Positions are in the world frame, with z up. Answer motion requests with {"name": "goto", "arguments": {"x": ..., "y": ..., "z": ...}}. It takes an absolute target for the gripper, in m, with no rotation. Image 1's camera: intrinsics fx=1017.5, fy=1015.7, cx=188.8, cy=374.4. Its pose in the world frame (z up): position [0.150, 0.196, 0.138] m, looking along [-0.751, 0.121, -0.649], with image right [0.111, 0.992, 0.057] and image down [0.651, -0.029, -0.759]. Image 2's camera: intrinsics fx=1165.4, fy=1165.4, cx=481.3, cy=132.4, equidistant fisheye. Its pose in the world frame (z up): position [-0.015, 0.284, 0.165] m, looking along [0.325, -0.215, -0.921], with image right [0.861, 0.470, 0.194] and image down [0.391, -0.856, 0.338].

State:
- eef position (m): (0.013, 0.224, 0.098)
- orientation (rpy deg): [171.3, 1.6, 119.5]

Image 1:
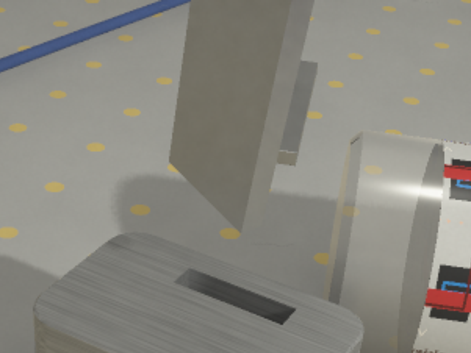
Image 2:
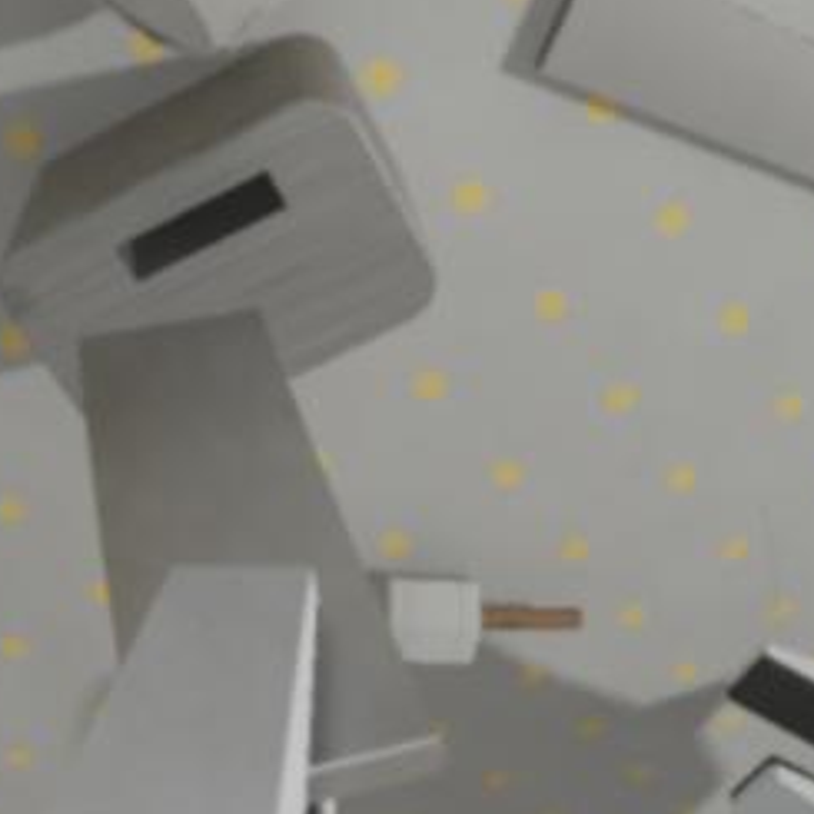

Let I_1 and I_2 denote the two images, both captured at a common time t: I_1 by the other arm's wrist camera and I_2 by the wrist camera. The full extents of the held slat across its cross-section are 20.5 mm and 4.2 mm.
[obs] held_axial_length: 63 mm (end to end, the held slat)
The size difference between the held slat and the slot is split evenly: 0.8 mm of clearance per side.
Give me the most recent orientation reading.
[171.3, 1.6, 119.5]
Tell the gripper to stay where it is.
{"name": "goto", "arguments": {"x": 0.013, "y": 0.224, "z": 0.098}}
